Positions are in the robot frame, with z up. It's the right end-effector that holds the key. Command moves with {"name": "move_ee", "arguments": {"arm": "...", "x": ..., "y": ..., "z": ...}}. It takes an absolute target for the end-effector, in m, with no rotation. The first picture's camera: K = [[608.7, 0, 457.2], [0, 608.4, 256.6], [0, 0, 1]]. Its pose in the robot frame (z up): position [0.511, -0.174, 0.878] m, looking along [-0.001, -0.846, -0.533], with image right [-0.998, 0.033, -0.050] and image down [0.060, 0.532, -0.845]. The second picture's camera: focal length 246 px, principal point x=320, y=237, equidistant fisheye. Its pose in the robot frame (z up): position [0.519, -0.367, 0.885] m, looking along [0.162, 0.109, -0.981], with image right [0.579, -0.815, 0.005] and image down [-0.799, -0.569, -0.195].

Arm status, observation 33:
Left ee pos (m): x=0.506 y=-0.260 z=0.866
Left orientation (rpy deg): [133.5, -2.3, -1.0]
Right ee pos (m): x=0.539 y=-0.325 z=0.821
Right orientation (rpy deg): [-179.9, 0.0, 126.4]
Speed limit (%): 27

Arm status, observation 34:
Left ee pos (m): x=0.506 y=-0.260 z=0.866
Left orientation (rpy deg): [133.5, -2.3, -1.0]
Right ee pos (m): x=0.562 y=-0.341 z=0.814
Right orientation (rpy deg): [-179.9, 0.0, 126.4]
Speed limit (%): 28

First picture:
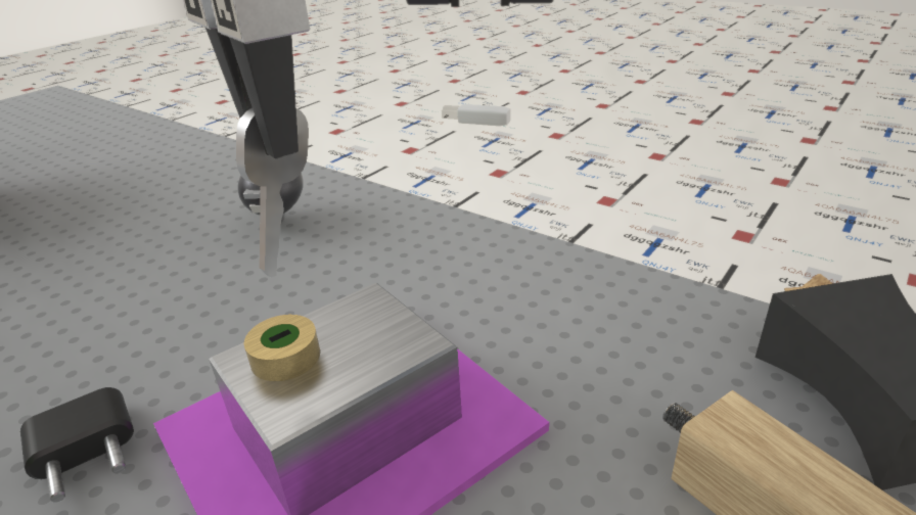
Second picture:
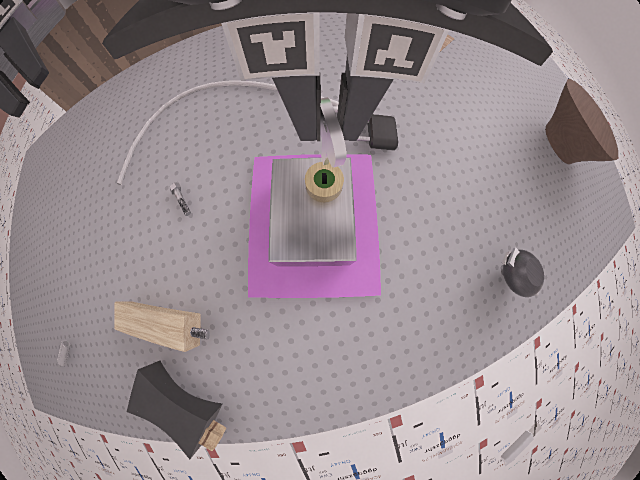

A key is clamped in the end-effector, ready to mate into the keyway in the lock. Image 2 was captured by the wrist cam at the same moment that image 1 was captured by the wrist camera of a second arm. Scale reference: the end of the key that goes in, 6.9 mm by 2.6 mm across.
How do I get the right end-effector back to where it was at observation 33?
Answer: {"name": "move_ee", "arguments": {"arm": "right", "x": 0.539, "y": -0.325, "z": 0.821}}
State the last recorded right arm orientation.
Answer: [-179.9, 0.0, 126.4]
